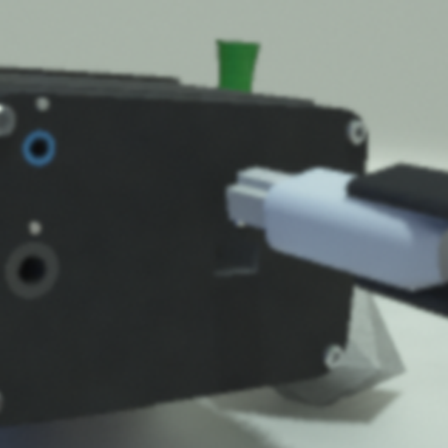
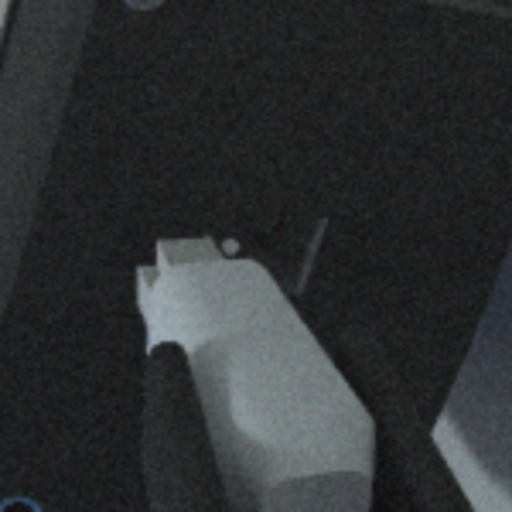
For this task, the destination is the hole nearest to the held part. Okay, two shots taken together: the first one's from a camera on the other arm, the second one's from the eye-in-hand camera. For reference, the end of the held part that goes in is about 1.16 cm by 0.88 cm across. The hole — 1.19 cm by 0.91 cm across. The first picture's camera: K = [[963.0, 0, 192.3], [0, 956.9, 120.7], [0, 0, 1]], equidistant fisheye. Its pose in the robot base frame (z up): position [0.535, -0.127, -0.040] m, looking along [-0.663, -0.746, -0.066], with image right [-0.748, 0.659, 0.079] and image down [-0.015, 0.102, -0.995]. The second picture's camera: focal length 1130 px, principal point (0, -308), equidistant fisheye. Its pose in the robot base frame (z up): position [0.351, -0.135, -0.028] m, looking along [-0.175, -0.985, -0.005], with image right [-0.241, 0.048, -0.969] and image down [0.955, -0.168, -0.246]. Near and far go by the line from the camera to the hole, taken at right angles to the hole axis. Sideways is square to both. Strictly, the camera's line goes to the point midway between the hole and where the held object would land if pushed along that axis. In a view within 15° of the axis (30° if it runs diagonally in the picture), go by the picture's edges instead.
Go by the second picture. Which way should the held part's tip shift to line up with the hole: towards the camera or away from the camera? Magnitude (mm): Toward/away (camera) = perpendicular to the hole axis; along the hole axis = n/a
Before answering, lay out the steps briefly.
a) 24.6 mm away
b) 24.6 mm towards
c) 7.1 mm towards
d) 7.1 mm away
The second picture: leading end at (182, 280), hole at (290, 254)
The first picture: leading end at (248, 195), hole at (237, 258)
Let g be the gap along the axis, d the offset away from the second picture's camera, and s the offset to the right in the second picture
s ≈ -13.7 mm
In the second picture it looks -4.0 mm out along the axis: 0.51 g + 0.86 d + 0.07 s = -4.0
In the first picture it looks -2.3 mm out along the axis: 0.63 g - 0.41 d + 0.66 s = -2.3
Solving: g = 6.1 mm, d = -7.1 mm
Answer: d
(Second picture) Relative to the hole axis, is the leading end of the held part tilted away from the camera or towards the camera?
Away
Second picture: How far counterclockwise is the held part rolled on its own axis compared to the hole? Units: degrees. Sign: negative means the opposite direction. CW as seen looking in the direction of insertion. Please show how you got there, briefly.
Across its leading end, its midline runs from (147, 283) to (217, 277)
Matched to the hole, that would run from (148, 275) to (215, 285)
So it's rolled about 14° counterclockwise
Answer: 14
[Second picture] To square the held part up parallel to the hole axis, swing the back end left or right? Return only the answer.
Left
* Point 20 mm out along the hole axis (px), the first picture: (295, 279)
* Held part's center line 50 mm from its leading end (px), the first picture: (436, 243)
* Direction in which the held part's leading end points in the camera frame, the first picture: [-0.61, -0.11, 0.79]
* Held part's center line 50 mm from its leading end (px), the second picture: (294, 499)
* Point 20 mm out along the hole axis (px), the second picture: (333, 326)
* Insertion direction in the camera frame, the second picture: [-0.02, 0.04, 1.00]
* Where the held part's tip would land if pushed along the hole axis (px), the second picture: (174, 259)
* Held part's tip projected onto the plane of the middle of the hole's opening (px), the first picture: (231, 191)
